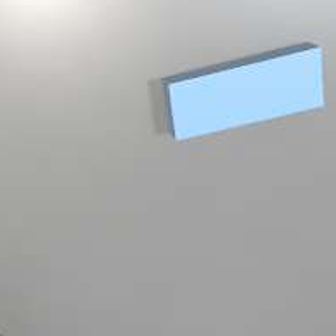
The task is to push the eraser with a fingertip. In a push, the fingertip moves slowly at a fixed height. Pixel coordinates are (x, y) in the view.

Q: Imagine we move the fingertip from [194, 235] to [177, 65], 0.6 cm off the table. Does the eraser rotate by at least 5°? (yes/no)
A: yes
